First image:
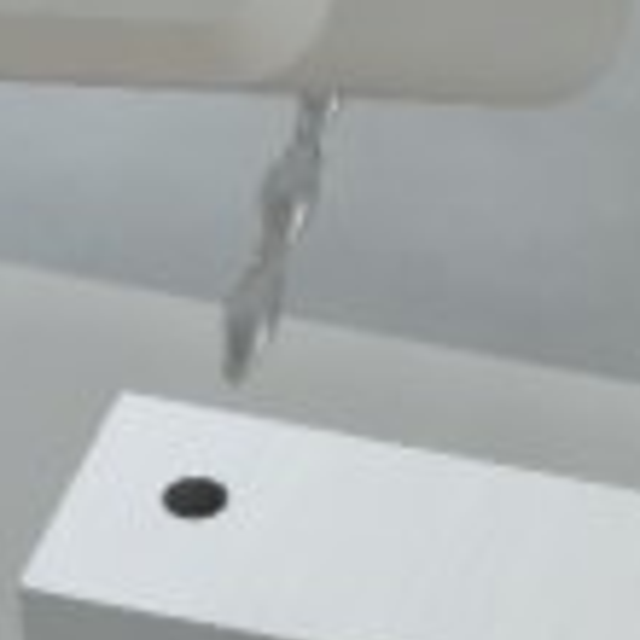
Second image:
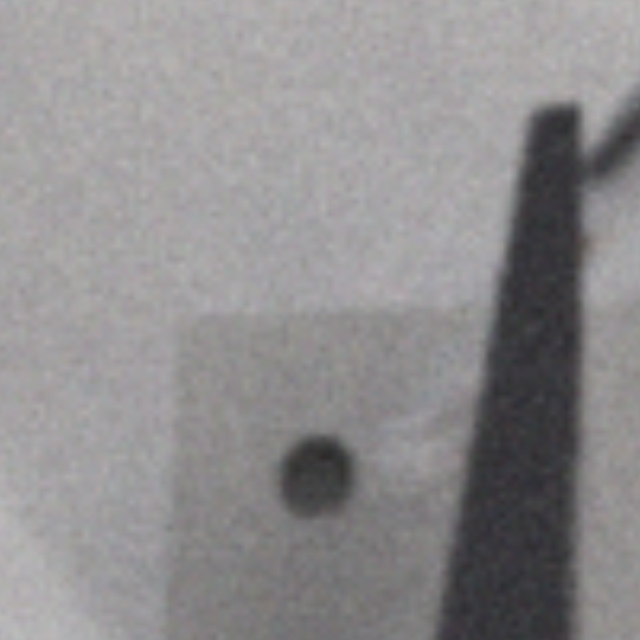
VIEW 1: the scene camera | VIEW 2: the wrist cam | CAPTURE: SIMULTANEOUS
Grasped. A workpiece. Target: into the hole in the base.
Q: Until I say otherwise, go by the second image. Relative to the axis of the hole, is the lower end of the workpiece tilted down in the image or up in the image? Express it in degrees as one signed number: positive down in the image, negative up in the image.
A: 16

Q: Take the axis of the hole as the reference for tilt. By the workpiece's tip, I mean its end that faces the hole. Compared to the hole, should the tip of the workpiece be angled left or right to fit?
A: Right.

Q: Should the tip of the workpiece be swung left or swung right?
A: It should be swung right.

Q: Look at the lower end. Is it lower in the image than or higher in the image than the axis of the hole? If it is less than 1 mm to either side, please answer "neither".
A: neither

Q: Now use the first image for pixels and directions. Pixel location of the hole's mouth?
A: (195, 498)

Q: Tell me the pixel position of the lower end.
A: (233, 372)

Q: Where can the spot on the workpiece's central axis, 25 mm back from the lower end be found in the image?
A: (311, 121)

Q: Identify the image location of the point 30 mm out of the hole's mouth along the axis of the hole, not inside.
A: (180, 229)

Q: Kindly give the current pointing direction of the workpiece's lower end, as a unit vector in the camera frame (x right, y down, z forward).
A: [-0.31, 0.82, 0.48]

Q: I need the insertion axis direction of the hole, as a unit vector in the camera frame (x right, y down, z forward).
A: [-0.04, 0.73, 0.68]

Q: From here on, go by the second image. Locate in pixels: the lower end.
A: (393, 464)

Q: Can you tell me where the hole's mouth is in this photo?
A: (316, 476)

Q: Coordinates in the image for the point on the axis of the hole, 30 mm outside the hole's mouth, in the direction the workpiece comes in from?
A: (342, 430)

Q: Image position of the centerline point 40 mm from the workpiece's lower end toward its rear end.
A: (596, 200)

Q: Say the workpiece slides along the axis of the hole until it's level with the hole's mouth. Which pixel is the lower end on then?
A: (376, 486)

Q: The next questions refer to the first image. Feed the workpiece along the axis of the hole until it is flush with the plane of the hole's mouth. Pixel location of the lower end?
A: (240, 514)

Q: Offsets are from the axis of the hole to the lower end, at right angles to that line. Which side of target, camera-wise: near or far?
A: Near.
